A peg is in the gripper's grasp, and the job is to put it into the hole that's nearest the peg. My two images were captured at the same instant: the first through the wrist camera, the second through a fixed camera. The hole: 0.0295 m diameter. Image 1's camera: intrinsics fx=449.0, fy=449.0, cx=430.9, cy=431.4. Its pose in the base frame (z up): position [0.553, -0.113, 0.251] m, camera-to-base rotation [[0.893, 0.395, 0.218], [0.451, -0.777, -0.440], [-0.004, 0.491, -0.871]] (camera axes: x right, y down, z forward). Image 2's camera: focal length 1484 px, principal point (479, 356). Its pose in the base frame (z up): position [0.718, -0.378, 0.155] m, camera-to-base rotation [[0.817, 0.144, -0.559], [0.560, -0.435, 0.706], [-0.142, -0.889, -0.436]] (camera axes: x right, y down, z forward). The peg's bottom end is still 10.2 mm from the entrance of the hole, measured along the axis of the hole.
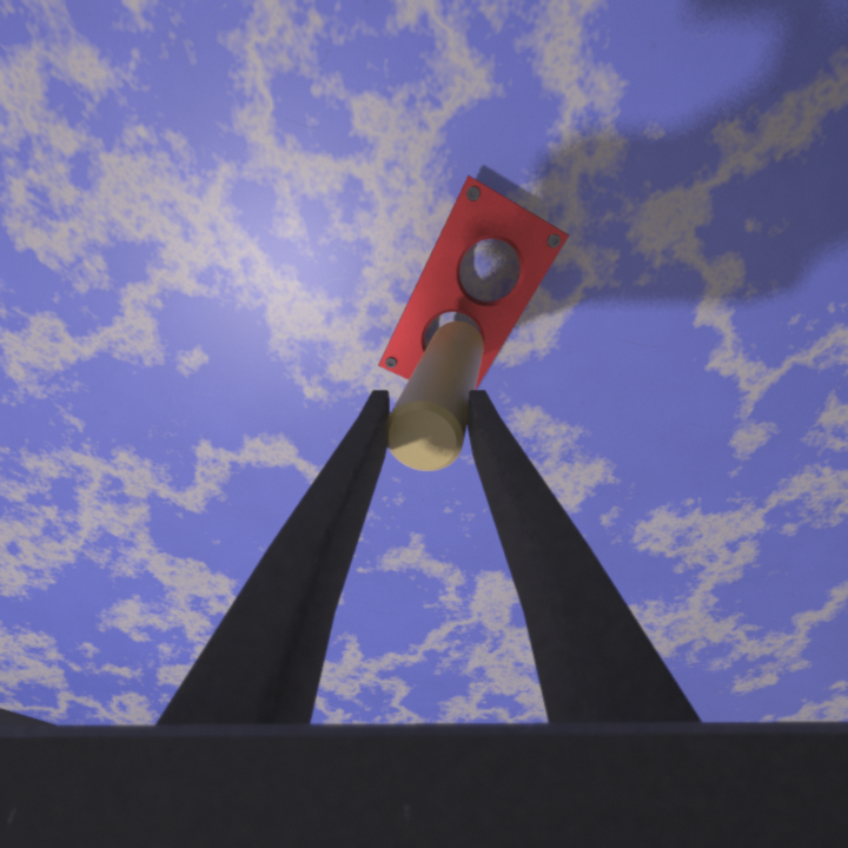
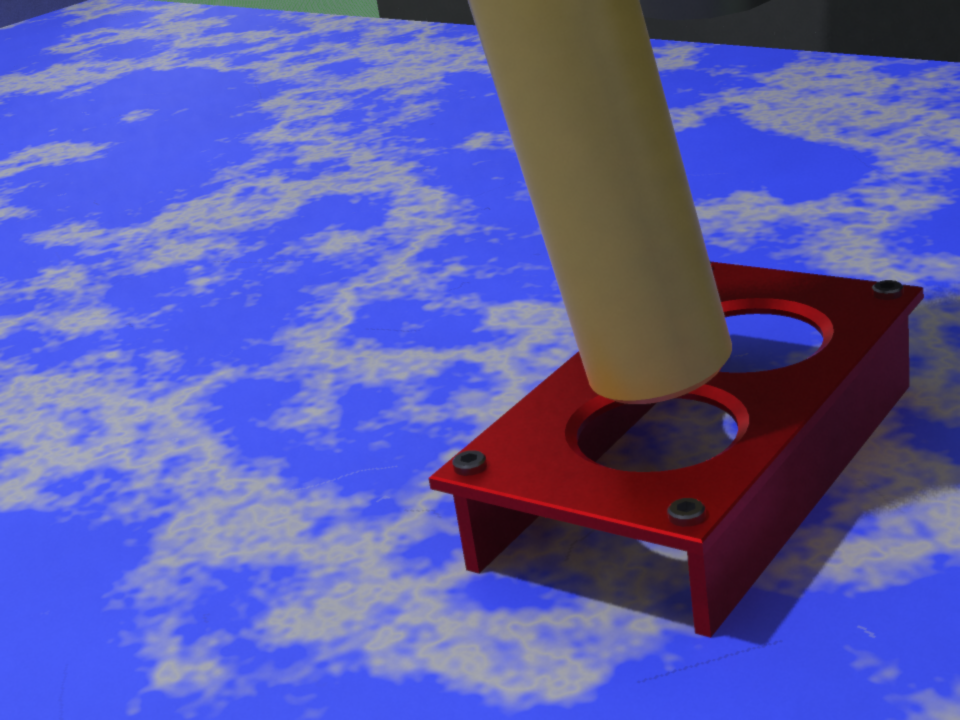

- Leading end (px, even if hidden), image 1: (457, 345)
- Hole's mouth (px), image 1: (452, 340)
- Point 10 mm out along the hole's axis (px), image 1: (453, 347)
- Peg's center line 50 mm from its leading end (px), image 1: (443, 384)
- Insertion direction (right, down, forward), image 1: [0.00, -0.49, 0.87]
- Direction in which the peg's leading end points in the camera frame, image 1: [0.17, -0.48, 0.86]
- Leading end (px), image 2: (662, 371)
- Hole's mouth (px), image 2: (656, 423)
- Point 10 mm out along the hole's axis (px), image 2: (650, 375)
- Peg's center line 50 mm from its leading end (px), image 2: (586, 112)
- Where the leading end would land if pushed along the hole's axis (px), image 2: (667, 421)
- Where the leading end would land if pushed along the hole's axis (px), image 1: (456, 339)
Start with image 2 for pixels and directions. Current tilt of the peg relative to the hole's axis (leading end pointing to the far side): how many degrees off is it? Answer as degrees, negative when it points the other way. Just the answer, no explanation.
-1
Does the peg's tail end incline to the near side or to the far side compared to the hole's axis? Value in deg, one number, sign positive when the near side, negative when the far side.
-1
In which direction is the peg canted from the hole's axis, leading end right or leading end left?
Right
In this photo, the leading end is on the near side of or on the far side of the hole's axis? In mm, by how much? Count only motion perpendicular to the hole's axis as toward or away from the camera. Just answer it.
Far side, 0.5 mm
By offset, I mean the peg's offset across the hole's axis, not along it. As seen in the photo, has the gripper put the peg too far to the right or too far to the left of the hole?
It has put it too far to the right.
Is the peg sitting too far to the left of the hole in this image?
No
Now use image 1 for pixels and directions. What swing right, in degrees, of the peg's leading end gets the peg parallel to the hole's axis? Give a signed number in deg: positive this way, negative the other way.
-9
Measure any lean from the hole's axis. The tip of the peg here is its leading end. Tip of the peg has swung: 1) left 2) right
2
